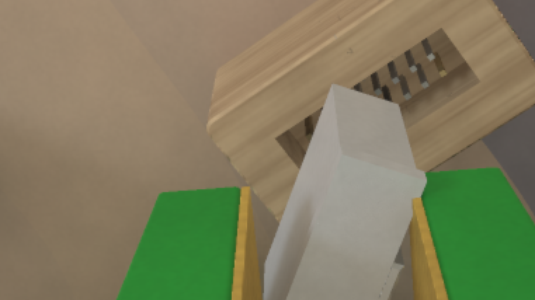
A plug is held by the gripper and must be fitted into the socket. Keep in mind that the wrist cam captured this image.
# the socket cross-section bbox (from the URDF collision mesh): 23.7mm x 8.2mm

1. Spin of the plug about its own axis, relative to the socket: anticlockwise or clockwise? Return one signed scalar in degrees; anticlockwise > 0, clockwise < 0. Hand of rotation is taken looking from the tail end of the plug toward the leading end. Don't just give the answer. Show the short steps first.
Across its leading end, its midline runs from x=297, y=174 to x=361, y=195
Matched to the socket, that would run from x=309, y=159 to x=349, y=210
So it's rolled about 35° anticlockwise
So: +35
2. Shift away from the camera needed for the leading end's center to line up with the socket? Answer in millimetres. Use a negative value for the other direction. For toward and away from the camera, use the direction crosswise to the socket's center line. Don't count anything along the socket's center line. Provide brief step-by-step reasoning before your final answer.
Leading end at x=329, y=185, socket at x=376, y=110
Gap along the axis ≈ 10.1 mm
Pushed straight in, it lands at x=326, y=147
Its miss has a component of 29.4 px further from the camera
Scale that way ≈ 7.78 px/mm
Offset = 29.4 / 7.78 = 3.8 mm
So: -3.8
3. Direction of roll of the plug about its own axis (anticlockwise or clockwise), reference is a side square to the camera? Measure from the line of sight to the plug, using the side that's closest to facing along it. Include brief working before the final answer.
Across its leading end, its midline runs from x=297, y=174 to x=361, y=195
Square to the camera, that would run from x=295, y=187 to x=363, y=182
So it's rolled about 24° clockwise
So: Clockwise
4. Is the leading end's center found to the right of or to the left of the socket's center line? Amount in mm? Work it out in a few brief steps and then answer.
Leading end at x=329, y=185, socket at x=376, y=110
Gap along the axis ≈ 10.1 mm
Pushed straight in, it lands at x=326, y=147
Its miss has a component of 55.1 px to the left
Scale that way ≈ 8.46 px/mm
Offset = 55.1 / 8.46 = 6.5 mm
So: Left, 6.5 mm
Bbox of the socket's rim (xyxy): [274, 27, 480, 189]
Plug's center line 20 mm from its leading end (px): x=338, y=282
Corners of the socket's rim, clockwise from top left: x=274, y=138, x=441, y=27, x=480, y=81, x=314, y=189
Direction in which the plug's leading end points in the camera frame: [0.04, -0.29, 0.96]
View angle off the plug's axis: 26°
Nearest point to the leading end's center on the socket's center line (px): x=384, y=145
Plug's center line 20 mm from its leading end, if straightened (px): x=338, y=282
